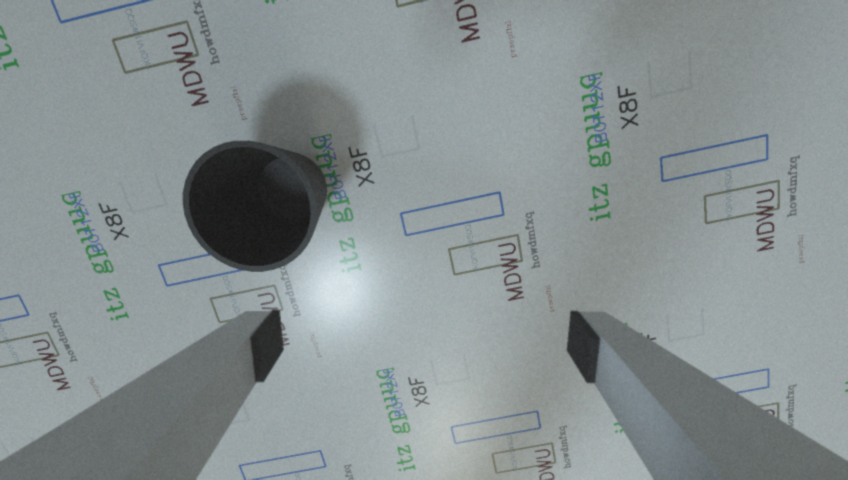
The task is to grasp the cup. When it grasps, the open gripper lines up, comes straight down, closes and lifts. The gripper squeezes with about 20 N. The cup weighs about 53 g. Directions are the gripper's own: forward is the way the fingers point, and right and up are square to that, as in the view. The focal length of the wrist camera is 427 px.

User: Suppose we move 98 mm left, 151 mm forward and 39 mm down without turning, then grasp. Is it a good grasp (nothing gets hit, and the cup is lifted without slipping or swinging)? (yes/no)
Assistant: no

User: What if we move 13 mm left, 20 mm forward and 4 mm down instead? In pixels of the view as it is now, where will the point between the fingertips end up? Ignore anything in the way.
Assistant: (386, 311)

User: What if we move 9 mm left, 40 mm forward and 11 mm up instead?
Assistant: (400, 250)

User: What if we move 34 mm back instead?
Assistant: (423, 409)
